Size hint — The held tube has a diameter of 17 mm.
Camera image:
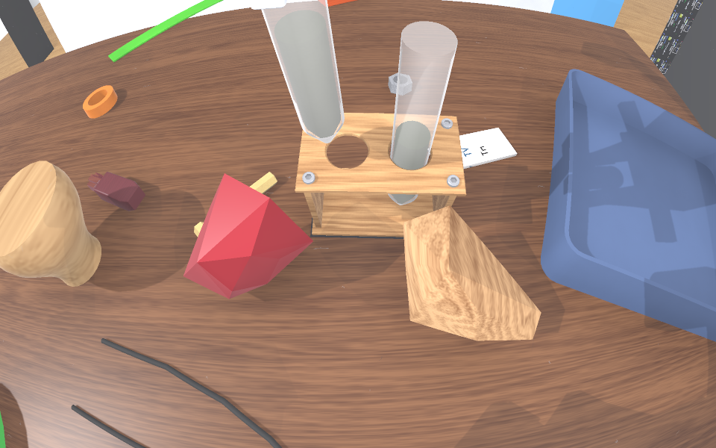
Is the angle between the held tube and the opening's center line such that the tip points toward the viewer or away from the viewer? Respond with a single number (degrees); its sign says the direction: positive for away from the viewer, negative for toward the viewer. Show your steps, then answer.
If it were straight, the held tube would be seen about 36° from end-on
It's seen about 31° from end-on
Its rear end leans 36 - 31 = 5° toward the viewer, so its tip points away from the viewer
So: 5
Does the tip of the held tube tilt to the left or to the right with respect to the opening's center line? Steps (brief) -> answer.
Tip at (327,138)
50 mm back along its center line: (307,58)
If it were straight, that would be at (312,48)
The difference has a component of 6.1 px to the left
At about 3.26 px/mm, that's 6.1 / 3.26 = 1.9 mm
Its rear end leans asin(1.9 / 50) = 2° that way, so its tip points to the right
So: Right
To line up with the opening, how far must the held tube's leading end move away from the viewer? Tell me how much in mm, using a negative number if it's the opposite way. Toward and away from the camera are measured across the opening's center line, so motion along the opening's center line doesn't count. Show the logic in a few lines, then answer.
Tip at (327,138), opening at (347,149)
Gap along the axis ≈ 7.4 mm
Pushed straight in, it lands at (328,148)
Its miss has a component of 3.4 px away from the viewer
Scale that way ≈ 1.9 px/mm
Offset = 3.4 / 1.9 = 1.8 mm
So: -1.8
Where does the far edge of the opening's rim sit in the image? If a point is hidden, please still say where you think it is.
(344,132)
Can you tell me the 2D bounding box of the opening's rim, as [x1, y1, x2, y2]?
[326, 132, 368, 167]
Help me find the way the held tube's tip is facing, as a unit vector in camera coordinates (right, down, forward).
[0.05, 0.29, 0.96]
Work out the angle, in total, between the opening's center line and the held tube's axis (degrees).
5°
